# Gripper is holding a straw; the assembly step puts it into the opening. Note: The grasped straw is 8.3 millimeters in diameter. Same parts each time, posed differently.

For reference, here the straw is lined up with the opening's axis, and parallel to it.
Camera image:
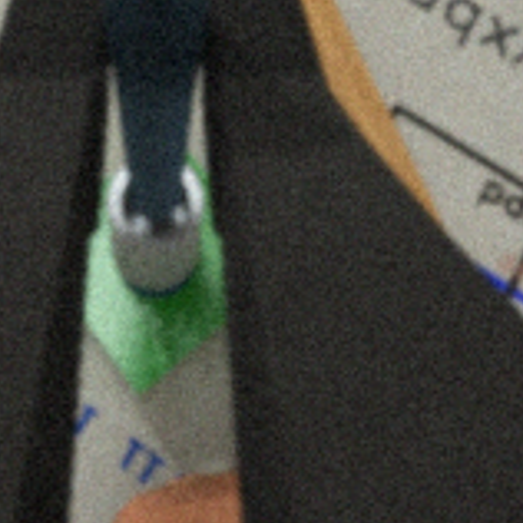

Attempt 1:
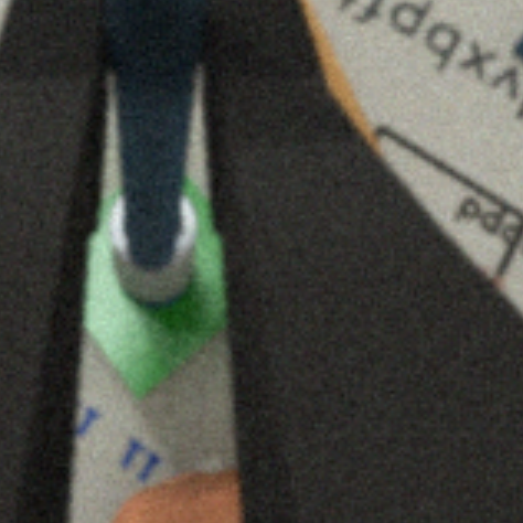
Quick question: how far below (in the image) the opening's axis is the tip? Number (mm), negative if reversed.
6
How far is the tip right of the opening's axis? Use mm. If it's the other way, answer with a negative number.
0
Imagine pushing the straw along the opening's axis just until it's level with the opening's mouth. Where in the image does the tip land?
(152, 261)
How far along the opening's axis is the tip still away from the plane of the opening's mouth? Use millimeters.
Can't tell exactly from nearly end-on: roughly 9 to 33 mm. A side view would settle it.

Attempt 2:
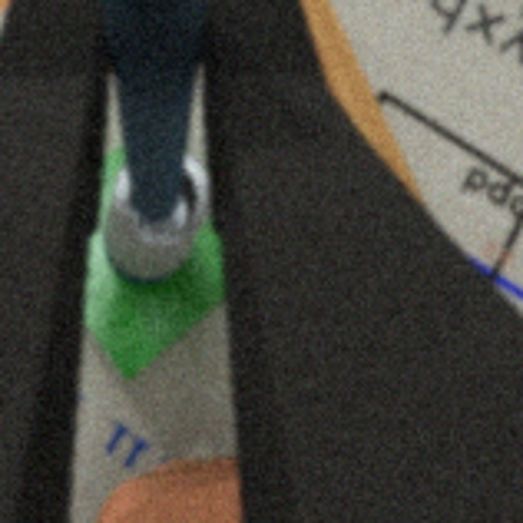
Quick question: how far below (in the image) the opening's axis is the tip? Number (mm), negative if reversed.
1
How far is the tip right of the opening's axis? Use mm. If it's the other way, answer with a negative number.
-1
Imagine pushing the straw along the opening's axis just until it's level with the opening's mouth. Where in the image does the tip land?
(155, 198)
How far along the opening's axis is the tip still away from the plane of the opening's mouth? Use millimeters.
Can't tell exactly from nearly end-on: roughly 0 to 6 mm. A side view would settle it.

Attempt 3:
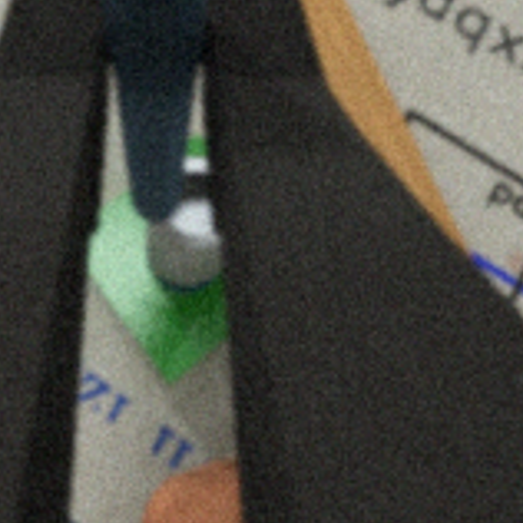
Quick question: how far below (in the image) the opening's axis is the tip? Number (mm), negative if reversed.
2
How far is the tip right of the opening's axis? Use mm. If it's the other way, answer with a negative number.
-7
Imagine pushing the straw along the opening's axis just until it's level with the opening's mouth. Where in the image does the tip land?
(155, 214)
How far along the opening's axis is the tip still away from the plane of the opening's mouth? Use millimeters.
Can't tell exactly from nearly end-on: roughly 3 to 27 mm. A side view would settle it.

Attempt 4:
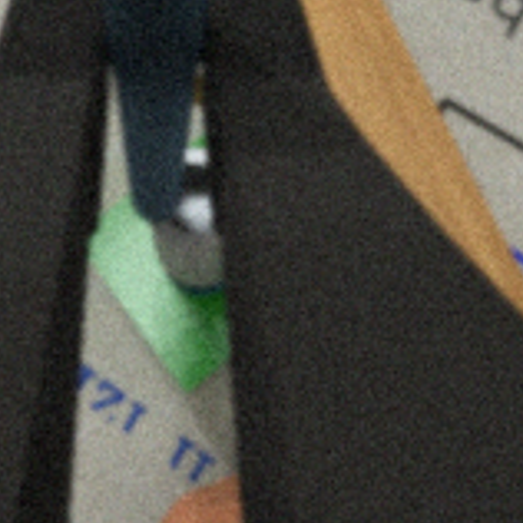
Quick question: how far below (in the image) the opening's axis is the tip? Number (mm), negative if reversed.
0
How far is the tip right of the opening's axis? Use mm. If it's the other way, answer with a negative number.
-6
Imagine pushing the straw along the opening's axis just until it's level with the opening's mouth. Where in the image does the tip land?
(156, 199)
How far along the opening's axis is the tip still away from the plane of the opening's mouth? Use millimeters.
Can't tell exactly from nearly end-on: roughly 0 to 7 mm. A side view would settle it.

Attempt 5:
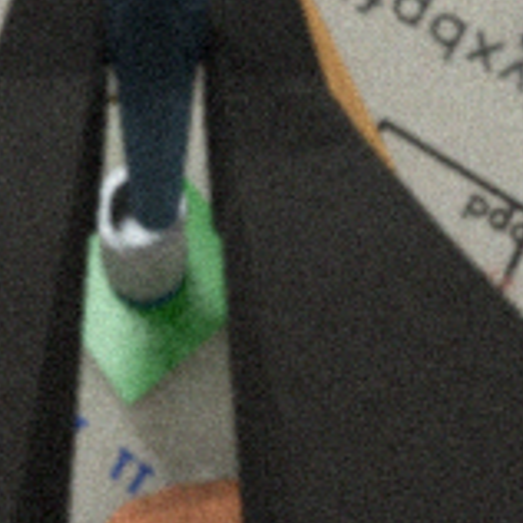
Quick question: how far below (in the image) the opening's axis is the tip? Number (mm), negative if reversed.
1
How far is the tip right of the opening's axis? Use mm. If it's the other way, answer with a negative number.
3
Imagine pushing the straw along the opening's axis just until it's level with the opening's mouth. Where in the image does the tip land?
(155, 217)
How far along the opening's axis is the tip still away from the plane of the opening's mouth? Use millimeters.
Can't tell exactly from nearly end-on: roughly 0 to 15 mm. A side view would settle it.

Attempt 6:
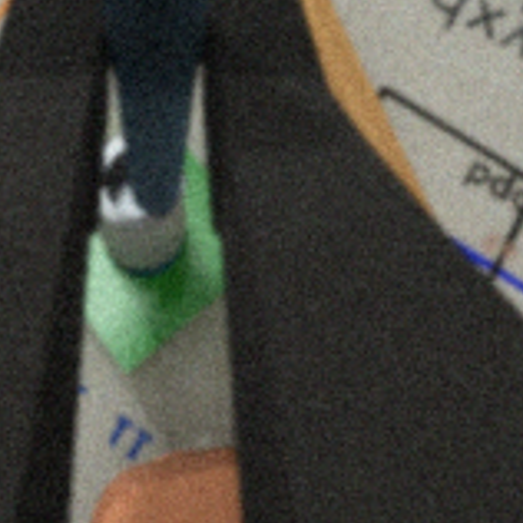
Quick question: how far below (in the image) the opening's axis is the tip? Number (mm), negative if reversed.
2
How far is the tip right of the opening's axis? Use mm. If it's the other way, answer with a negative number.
3
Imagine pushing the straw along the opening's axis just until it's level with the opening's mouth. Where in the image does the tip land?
(155, 194)
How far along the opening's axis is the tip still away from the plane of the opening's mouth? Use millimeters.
Can't tell exactly from nearly end-on: roughly 0 to 10 mm. A side view would settle it.

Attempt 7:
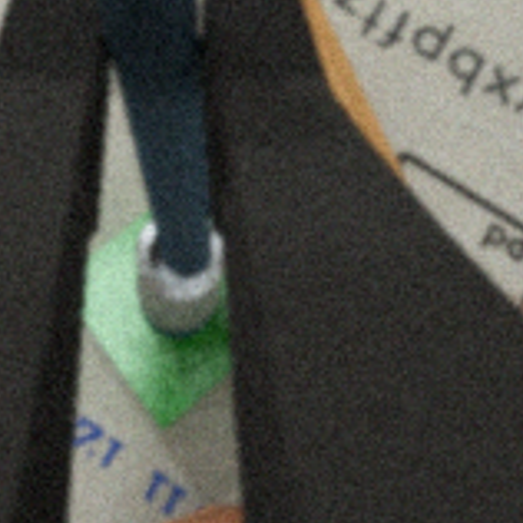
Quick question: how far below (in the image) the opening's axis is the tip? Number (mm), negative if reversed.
3
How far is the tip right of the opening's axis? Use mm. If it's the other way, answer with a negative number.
1
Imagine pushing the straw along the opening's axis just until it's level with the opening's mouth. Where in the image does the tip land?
(184, 270)
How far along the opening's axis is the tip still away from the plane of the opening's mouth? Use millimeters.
Can't tell exactly from nearly end-on: roughly 9 to 33 mm. A side view would settle it.
